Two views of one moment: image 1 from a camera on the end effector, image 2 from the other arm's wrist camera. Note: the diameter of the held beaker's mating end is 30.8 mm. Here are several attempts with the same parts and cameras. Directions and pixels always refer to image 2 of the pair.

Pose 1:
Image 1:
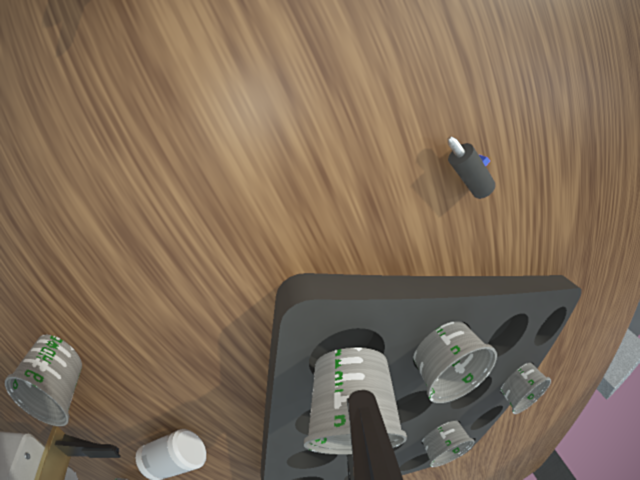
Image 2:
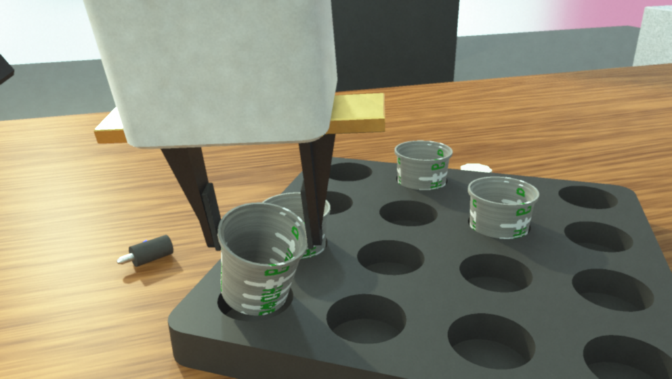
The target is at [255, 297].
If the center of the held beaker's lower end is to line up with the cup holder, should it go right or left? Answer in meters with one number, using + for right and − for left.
0.000
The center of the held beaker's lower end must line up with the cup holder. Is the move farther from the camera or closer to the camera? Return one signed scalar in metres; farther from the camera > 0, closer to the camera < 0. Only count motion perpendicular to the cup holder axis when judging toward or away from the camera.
0.000
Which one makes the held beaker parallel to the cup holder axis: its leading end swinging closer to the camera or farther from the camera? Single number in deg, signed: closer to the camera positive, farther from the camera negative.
+16

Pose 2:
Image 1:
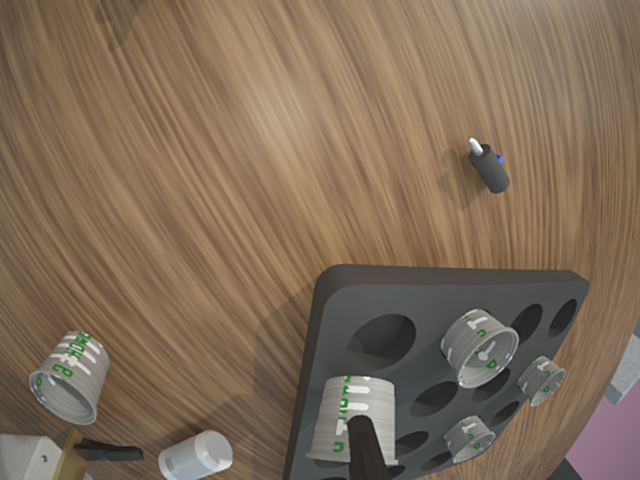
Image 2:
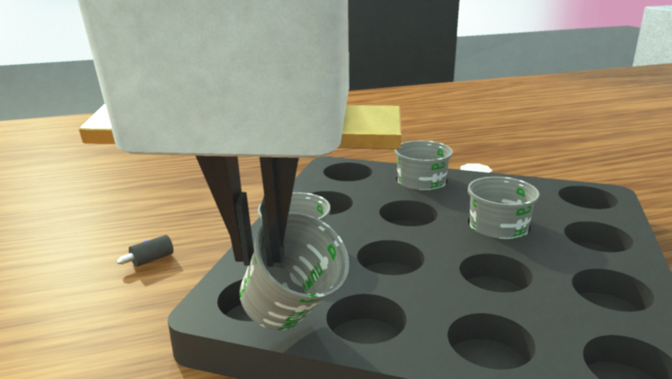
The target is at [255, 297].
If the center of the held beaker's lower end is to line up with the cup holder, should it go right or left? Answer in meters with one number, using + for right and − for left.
-0.008
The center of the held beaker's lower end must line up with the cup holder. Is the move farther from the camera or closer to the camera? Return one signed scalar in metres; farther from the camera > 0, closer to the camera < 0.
+0.017
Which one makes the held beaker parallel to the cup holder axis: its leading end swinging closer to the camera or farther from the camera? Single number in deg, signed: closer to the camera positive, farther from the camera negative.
+27
